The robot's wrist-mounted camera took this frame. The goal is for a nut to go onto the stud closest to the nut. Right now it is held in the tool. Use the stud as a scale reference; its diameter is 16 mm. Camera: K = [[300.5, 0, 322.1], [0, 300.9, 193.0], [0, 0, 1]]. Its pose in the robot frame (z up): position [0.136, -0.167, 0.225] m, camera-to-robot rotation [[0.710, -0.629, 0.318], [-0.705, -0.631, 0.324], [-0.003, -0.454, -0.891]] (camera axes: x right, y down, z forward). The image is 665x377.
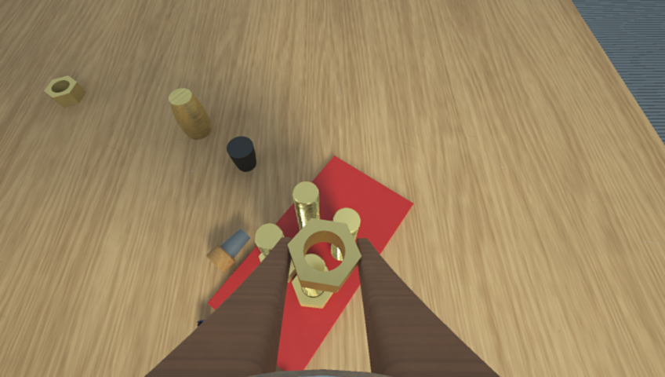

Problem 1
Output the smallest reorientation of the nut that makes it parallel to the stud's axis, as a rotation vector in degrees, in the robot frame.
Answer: [0, -2, 0]
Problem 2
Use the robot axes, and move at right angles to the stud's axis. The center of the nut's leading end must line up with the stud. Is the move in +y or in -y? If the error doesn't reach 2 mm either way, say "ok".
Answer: +y
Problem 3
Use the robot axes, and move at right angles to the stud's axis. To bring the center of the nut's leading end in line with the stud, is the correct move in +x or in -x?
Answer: -x
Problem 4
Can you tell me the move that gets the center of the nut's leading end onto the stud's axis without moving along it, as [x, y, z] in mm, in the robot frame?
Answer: [-2.2, 7.3, 0.0]
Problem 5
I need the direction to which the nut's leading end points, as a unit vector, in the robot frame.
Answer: [-0.04, -0.01, -1.00]
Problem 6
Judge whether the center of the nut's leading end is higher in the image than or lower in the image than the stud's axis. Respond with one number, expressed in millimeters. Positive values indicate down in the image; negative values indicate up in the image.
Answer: 3.6
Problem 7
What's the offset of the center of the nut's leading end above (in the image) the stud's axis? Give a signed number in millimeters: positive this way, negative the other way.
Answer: -3.6
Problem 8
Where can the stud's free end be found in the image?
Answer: [310, 267]
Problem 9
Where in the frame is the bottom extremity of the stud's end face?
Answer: [310, 281]
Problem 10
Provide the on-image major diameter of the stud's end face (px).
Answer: 28 px
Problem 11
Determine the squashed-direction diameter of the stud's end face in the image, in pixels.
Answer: 27 px
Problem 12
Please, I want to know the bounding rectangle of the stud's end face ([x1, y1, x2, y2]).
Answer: [297, 254, 324, 281]
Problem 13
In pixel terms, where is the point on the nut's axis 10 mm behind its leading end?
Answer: [324, 253]
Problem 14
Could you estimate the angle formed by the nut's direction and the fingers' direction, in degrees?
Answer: 55 deg
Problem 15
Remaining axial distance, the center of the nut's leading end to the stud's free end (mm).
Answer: Hard to tell when looking along the axis: about 18 to 36 mm. A look from the side would help.
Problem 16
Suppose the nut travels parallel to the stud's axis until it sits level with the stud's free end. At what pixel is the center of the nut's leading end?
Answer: [323, 274]
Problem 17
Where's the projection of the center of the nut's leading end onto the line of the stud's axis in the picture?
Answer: [308, 252]
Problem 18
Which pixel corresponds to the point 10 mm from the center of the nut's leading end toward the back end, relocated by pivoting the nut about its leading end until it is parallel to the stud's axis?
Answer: [323, 253]
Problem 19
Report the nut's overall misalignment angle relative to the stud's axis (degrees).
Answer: 2 deg
